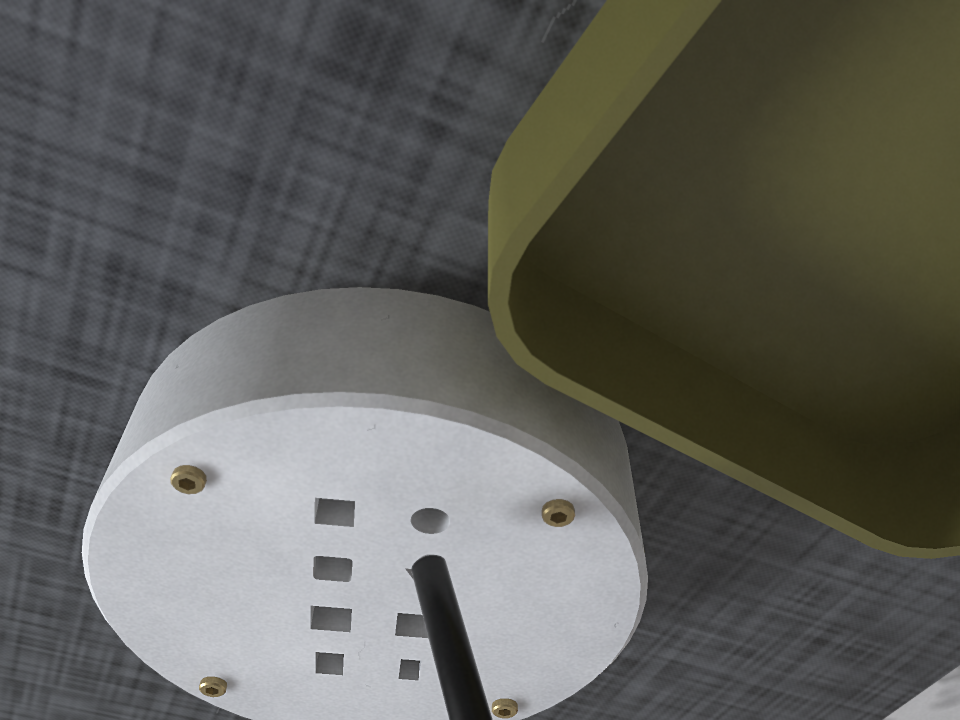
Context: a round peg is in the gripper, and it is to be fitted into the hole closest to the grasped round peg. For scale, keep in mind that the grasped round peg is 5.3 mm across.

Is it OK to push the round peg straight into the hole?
No. Tilt the round peg's rear end 15° left and 2° away from the camera, pivoting on its tip. Then guide it straight in.
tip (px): x=427, y=562
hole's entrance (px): x=430, y=521
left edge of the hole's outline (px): x=410, y=519
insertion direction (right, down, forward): [0.01, -0.64, 0.77]
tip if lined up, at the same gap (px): x=427, y=563
